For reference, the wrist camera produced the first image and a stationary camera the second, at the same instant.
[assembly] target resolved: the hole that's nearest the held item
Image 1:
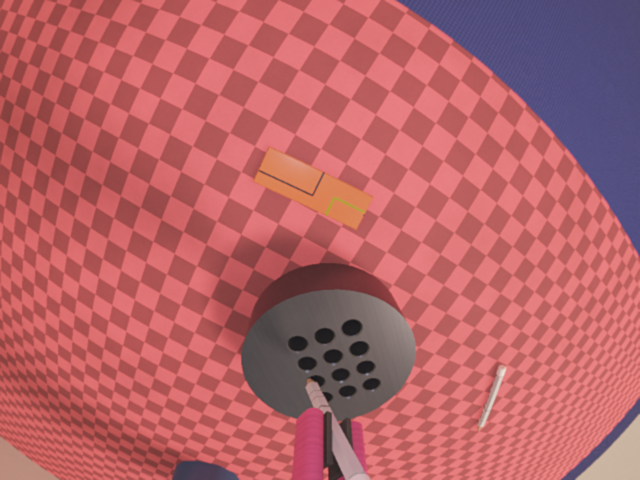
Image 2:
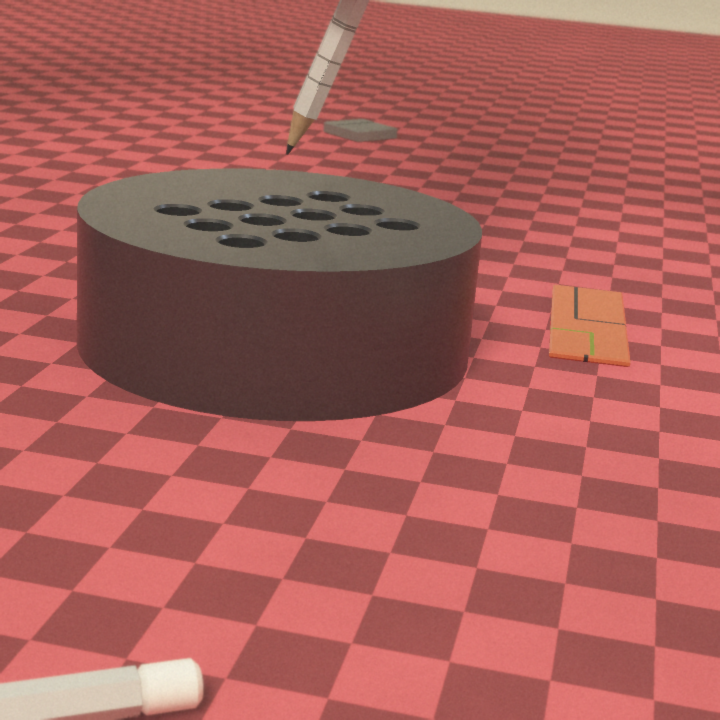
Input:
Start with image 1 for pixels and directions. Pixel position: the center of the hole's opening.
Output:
(307, 364)
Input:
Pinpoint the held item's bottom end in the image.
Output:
(308, 378)
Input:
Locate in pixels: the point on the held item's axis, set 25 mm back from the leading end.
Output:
(317, 398)
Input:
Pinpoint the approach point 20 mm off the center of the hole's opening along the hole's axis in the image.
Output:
(307, 388)
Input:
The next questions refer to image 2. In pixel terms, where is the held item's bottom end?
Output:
(286, 154)
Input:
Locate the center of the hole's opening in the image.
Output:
(280, 200)
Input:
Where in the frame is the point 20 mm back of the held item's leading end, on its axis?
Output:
(316, 87)
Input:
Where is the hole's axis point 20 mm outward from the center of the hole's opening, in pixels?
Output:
(285, 127)
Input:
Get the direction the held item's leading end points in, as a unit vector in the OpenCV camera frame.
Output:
[-0.41, 0.83, 0.38]
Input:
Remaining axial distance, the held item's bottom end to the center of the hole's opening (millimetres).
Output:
12.8 mm
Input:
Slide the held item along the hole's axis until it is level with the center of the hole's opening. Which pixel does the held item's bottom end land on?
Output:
(284, 200)
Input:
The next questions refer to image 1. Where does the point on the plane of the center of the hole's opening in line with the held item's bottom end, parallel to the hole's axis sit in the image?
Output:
(307, 363)
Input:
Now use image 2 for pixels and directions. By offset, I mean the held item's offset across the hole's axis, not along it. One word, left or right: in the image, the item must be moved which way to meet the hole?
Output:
left
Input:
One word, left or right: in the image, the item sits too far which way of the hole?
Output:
right
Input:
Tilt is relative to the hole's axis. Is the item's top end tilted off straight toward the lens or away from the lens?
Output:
Toward the lens, 5 degrees.
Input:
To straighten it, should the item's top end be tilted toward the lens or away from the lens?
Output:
Away from the lens, 5 degrees.
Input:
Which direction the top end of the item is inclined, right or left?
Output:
It is inclined to the right.
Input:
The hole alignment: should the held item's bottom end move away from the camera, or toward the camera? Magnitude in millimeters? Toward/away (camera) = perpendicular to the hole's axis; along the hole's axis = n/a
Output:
0.2 mm away
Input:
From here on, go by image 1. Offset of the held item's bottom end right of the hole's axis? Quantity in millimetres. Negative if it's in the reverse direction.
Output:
0.4
